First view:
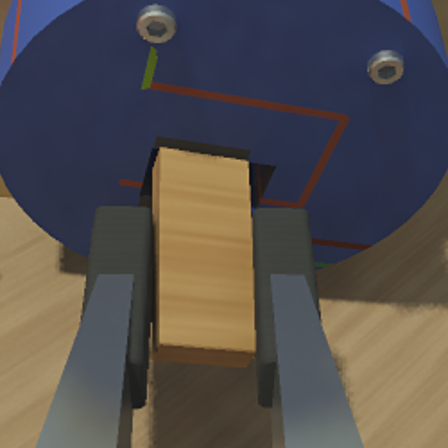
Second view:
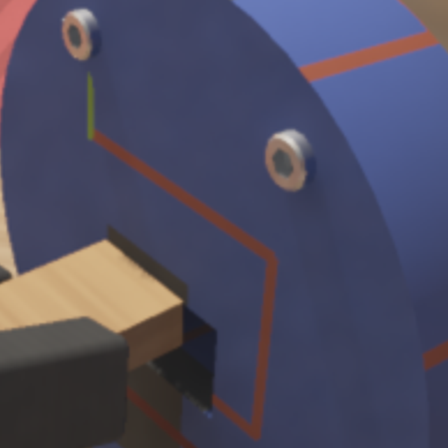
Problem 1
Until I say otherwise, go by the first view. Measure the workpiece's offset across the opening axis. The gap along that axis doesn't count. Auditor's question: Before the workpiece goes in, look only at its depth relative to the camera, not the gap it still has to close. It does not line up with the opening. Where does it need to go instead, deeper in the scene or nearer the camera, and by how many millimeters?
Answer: Deeper in the scene, 5.0 mm
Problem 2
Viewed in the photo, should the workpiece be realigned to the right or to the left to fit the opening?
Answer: Right
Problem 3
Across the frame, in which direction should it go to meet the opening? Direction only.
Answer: right
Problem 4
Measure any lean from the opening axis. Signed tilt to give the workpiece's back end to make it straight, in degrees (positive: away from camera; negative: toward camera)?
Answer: -3.5°
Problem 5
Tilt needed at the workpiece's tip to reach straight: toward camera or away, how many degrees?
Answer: Away, 3.5°
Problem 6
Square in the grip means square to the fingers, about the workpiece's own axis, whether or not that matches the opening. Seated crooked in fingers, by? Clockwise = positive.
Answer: +14.2°
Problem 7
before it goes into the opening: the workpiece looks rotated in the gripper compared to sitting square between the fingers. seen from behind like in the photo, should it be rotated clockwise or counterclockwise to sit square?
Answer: counterclockwise
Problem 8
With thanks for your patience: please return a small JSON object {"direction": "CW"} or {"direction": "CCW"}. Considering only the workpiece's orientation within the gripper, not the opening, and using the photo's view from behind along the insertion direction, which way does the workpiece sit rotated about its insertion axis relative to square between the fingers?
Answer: {"direction": "CW"}
